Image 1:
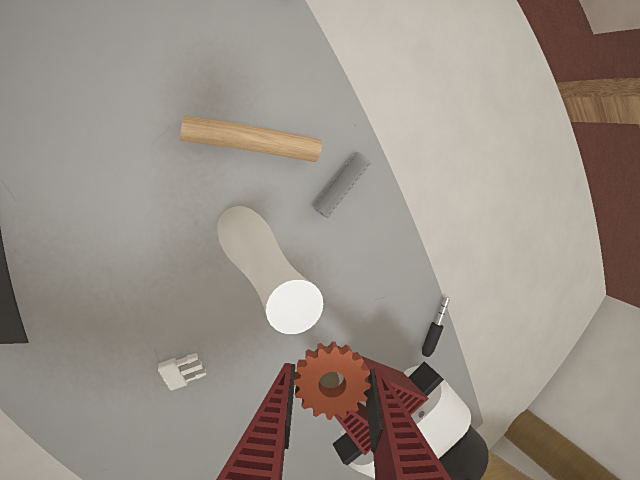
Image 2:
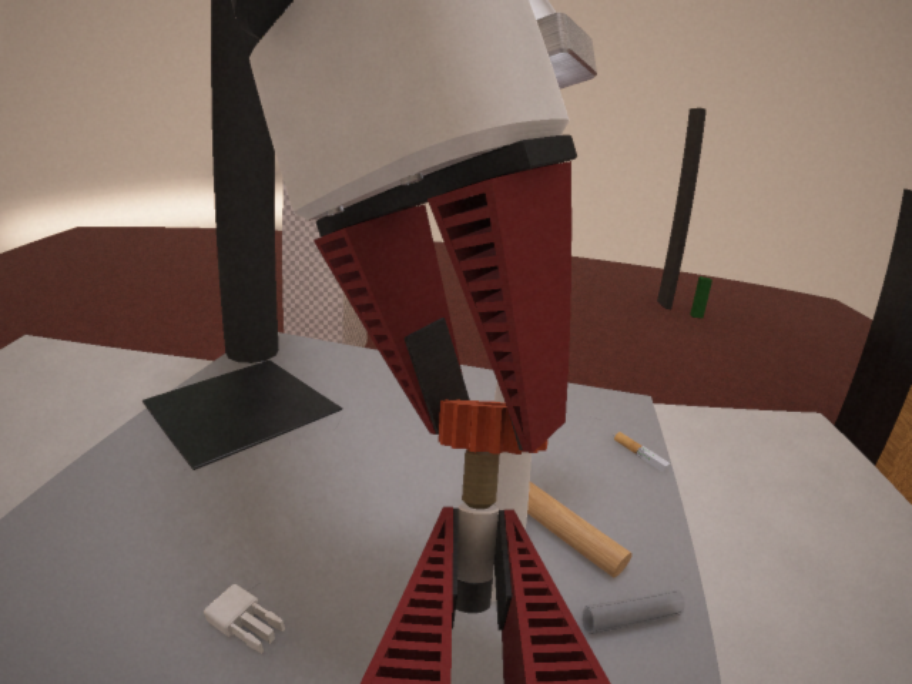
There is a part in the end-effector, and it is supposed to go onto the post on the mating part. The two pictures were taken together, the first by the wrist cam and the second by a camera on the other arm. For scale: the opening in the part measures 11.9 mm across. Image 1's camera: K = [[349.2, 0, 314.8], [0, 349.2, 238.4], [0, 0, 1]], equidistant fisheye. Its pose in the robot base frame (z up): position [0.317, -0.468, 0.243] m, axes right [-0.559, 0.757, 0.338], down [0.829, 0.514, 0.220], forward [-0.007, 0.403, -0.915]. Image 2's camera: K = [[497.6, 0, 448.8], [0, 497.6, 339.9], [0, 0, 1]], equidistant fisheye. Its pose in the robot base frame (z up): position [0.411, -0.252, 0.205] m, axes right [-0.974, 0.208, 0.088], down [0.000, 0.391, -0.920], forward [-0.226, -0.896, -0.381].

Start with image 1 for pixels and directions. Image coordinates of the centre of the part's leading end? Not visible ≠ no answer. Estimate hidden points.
(330, 376)
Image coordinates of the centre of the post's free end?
(328, 383)
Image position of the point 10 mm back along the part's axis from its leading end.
(332, 382)
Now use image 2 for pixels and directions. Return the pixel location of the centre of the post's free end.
(482, 446)
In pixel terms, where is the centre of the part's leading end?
(492, 445)
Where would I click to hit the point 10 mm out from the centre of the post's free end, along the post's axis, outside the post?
(485, 413)
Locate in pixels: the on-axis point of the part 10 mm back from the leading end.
(495, 412)
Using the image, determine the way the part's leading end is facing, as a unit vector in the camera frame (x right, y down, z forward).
[-0.06, 1.00, -0.07]
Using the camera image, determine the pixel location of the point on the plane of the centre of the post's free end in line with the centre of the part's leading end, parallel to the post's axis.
(492, 445)
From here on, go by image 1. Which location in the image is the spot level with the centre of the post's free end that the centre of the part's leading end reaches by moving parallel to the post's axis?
(330, 376)
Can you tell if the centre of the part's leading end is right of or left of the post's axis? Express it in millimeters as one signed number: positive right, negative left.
2
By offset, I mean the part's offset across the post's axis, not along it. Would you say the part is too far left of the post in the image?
No
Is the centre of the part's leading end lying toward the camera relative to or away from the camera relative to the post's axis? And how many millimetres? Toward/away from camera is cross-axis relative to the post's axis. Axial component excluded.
toward, 3 mm
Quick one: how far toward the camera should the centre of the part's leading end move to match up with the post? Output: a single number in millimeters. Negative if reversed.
-3
